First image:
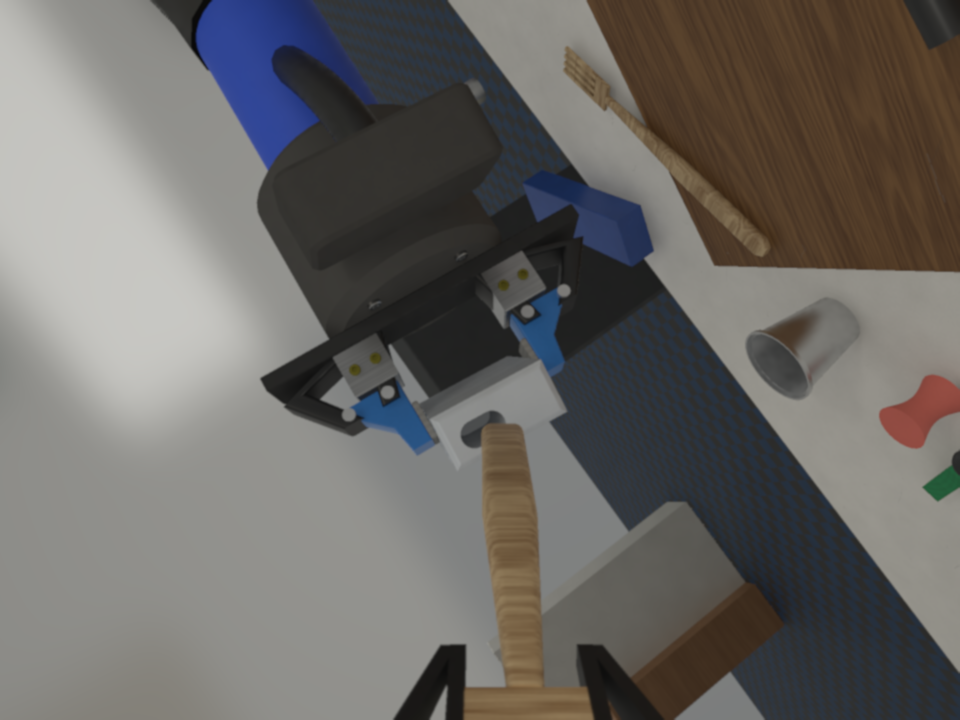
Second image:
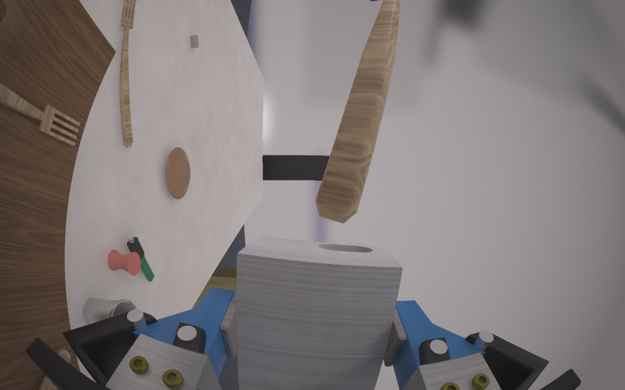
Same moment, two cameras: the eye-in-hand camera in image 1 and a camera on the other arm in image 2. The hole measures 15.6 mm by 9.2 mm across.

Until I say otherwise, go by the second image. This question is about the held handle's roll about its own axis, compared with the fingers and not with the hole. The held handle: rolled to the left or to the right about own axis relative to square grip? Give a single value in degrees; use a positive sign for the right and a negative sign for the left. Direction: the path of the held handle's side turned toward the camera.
0
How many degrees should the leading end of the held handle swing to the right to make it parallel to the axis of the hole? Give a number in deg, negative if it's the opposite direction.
12
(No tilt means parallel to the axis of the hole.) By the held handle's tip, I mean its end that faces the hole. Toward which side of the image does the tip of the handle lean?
Left
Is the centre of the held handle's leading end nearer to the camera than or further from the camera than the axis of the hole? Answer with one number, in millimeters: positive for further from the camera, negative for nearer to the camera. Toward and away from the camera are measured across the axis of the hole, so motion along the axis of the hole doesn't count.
1.1
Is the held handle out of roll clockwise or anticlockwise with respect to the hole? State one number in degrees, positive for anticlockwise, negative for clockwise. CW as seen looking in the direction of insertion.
-27
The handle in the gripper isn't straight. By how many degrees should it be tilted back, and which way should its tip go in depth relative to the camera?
9°, tip away from the camera
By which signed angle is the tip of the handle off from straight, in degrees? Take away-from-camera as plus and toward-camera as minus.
-9°
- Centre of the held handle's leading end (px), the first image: (502,429)
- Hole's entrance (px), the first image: (483,429)
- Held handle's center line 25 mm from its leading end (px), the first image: (504,458)
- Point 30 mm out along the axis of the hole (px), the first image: (498,441)
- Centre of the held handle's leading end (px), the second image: (331,219)
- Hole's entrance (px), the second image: (345,248)
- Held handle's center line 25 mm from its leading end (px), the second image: (355,141)
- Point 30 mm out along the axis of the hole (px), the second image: (354,143)
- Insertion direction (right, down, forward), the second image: [-0.09, 1.00, -0.04]
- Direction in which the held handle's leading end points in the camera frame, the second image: [-0.31, 0.94, -0.16]
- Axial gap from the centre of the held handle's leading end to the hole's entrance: 7.6 mm
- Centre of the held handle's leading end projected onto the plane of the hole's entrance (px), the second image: (328,245)
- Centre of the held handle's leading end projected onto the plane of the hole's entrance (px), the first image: (498,426)
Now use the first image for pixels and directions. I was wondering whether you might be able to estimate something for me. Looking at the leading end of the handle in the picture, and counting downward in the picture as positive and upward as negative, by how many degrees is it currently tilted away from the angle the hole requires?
-12°
